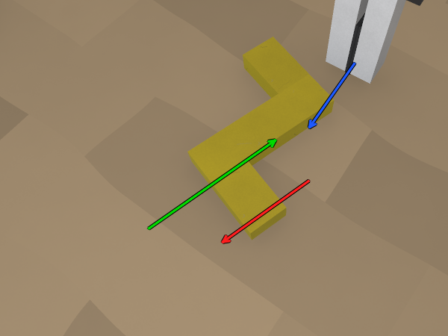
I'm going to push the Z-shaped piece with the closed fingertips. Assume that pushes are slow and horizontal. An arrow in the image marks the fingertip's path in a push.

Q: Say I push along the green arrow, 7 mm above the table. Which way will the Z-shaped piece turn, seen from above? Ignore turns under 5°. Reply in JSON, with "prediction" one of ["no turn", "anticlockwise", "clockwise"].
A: {"prediction": "anticlockwise"}
